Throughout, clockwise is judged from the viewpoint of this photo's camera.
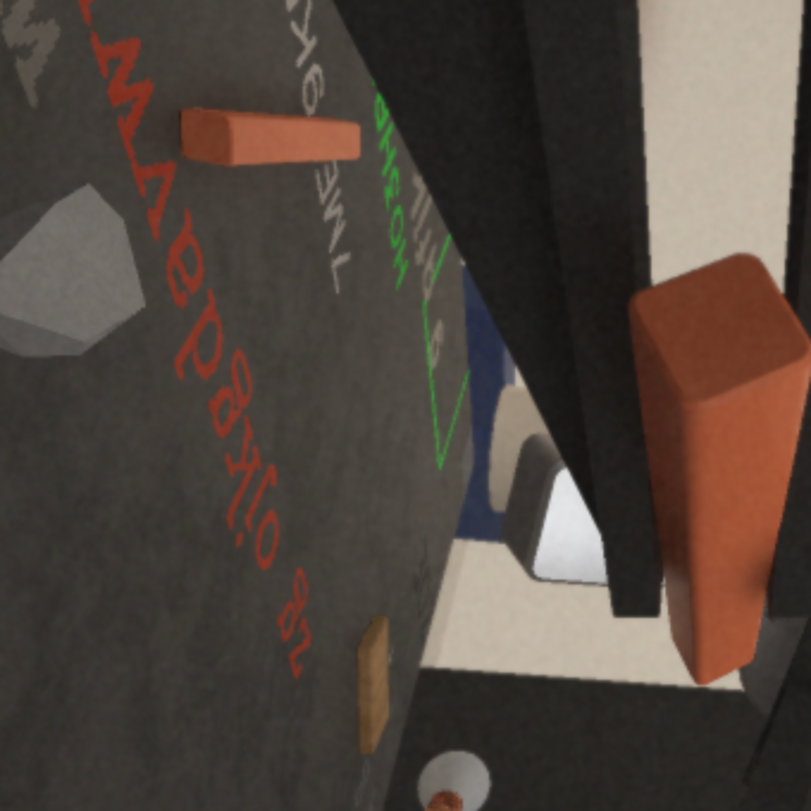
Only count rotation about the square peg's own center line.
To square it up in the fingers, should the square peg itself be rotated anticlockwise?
no
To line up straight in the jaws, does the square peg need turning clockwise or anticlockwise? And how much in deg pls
clockwise, 27 deg
